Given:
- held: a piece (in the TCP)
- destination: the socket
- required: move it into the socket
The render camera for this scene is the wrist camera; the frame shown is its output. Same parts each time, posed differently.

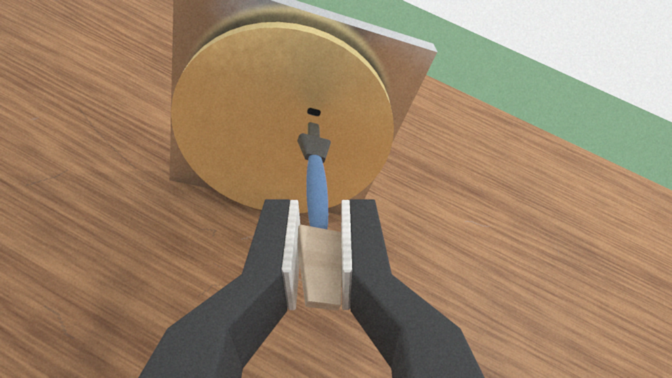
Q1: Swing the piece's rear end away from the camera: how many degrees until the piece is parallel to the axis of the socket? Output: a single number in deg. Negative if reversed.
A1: -1
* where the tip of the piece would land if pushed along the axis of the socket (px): (313, 115)
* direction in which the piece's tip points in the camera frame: [-0.07, -0.69, 0.72]

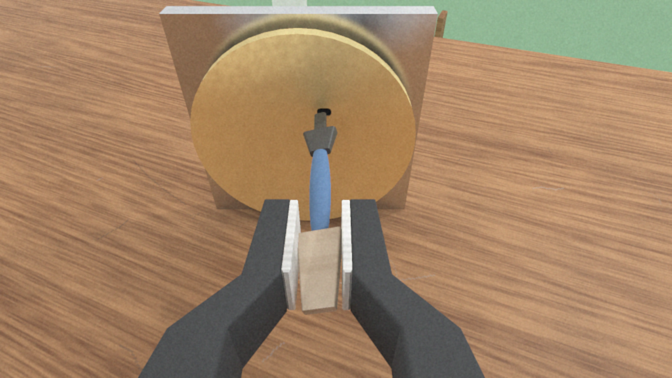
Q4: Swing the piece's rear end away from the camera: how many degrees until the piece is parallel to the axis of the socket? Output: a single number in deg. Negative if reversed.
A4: -7
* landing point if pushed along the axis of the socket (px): (320, 110)
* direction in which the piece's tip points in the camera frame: [-0.02, -0.76, 0.65]

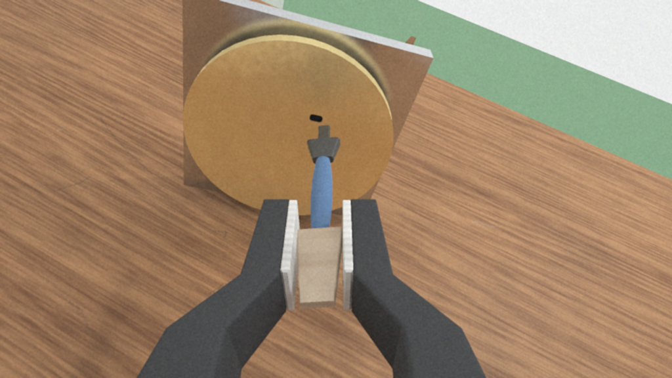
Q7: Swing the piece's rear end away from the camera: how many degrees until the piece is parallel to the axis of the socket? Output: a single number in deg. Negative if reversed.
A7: 0
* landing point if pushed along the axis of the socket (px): (325, 111)
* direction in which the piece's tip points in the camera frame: [0.00, -0.68, 0.74]

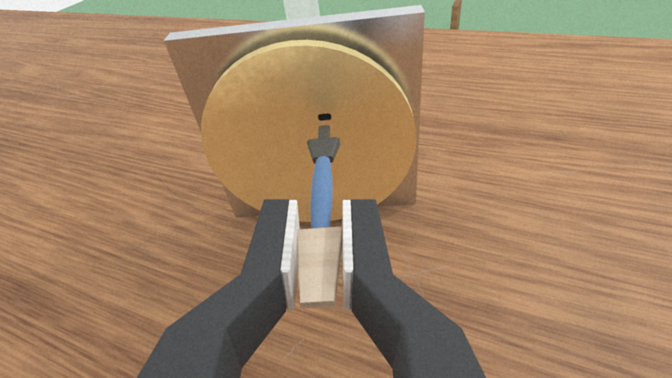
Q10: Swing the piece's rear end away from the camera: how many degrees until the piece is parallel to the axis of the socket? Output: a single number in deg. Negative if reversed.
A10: 0
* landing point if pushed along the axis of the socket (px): (324, 117)
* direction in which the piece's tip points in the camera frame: [0.00, -0.68, 0.74]
